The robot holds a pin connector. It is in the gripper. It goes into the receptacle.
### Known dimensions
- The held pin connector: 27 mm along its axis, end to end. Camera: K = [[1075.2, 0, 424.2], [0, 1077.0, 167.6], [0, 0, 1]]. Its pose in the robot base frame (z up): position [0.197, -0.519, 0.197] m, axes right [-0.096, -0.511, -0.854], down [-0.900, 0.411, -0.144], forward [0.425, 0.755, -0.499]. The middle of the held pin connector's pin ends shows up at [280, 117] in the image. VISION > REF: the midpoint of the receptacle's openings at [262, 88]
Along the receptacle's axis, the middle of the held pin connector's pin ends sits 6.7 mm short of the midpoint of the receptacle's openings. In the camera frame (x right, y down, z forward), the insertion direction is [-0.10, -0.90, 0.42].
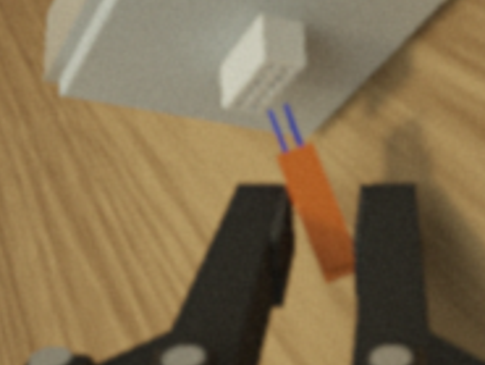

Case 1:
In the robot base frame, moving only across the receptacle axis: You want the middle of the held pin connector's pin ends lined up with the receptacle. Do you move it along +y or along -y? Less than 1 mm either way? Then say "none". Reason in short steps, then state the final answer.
Move right ≈ -2.7 mm, along [0.00, -0.42, -0.91]
Move to the far side ≈ 2.2 mm, along [0.00, 0.91, -0.42]
y: -2.7 × -0.42 + 2.2 × 0.91 = 3.1 mm
So: +y
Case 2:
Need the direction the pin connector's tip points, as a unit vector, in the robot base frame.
[0.92, -0.07, 0.38]
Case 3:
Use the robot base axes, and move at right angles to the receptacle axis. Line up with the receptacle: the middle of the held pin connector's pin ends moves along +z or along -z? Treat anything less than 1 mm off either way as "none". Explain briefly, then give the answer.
Move right ≈ -2.7 mm, along [0.00, -0.42, -0.91]
Move to the far side ≈ 2.2 mm, along [0.00, 0.91, -0.42]
z: -2.7 × -0.91 + 2.2 × -0.42 = 1.5 mm
So: +z
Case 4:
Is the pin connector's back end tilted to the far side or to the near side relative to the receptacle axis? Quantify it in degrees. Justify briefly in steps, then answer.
If it were straight, the pin connector would be seen about 62° from end-on
It's seen about 76° from end-on
Its back end leans 76 - 62 = 14° to the far side, so its tip points to the near side
So: 14° to the far side
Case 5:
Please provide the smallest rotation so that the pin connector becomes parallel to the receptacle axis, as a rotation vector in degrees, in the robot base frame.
[0, 22, 4]
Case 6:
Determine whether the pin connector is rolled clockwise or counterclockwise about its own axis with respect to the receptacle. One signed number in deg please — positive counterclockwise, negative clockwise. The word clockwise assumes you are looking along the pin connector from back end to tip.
31
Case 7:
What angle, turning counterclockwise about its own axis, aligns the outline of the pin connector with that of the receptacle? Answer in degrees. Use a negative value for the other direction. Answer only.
-31
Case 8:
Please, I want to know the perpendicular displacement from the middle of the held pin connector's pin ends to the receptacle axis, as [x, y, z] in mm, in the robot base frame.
[0.0, 3.1, 1.5]
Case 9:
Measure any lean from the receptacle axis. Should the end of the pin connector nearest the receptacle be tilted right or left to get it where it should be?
right
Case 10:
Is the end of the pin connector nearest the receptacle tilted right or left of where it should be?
left
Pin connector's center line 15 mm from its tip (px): [314, 203]
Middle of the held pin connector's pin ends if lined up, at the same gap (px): [264, 124]
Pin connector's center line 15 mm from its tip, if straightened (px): [284, 203]
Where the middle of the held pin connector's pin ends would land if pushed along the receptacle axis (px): [279, 81]
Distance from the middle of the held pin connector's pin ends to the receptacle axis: 3.4 mm
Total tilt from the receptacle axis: 23°
